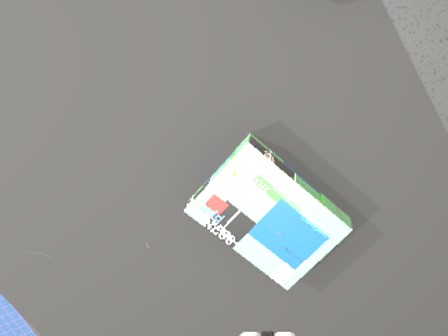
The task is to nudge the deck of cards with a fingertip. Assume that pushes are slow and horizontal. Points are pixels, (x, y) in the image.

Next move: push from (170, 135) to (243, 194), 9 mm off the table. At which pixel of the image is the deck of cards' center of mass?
(269, 214)

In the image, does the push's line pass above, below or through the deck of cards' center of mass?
Through it

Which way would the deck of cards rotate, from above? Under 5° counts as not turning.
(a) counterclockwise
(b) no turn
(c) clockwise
b
